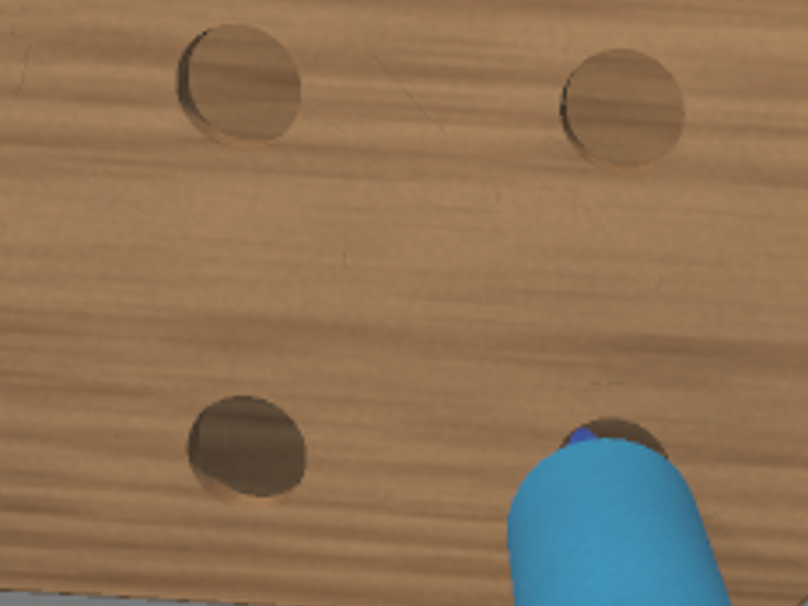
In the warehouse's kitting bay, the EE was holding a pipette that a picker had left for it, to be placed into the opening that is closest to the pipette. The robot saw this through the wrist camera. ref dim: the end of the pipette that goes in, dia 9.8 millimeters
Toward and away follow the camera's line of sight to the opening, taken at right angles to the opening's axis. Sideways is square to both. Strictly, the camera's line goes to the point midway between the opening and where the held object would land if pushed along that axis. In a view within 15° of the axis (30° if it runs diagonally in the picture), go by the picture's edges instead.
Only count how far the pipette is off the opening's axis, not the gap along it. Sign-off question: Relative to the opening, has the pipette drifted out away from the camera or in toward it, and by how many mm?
In toward the camera, 3 mm
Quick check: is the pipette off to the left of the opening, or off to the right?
It's off to the left.
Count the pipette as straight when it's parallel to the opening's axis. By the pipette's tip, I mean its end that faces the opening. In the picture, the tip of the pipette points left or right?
left
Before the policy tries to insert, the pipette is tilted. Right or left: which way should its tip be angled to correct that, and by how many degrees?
Right, 10 degrees
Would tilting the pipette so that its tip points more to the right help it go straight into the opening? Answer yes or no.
yes
